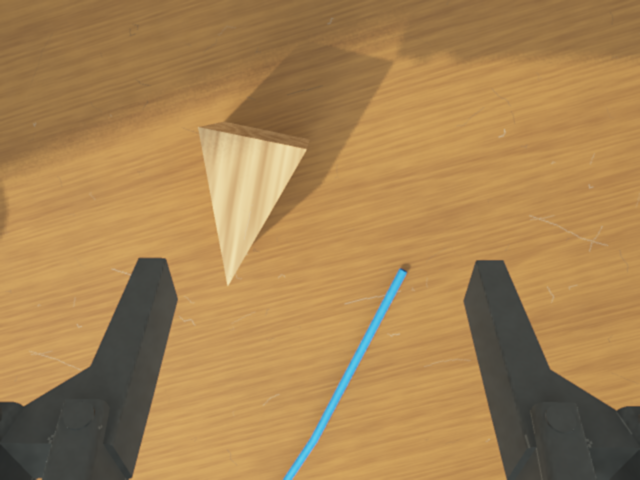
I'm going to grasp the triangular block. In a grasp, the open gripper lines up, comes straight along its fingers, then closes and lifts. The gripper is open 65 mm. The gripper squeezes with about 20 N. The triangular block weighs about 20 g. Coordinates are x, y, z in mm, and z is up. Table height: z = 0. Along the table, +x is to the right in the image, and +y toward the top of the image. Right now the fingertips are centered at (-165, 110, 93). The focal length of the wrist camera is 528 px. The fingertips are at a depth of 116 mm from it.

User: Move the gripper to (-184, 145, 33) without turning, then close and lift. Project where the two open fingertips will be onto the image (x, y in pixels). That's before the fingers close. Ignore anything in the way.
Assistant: (154, 108) and (363, 109)

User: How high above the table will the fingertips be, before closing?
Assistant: 33 mm

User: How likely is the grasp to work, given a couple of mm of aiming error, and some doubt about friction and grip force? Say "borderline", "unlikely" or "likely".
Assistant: borderline
